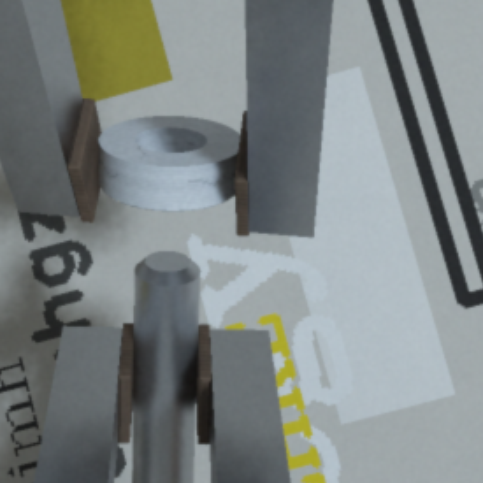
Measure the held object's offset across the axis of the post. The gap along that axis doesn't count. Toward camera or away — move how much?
1 mm toward the camera.
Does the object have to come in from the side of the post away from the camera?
Yes
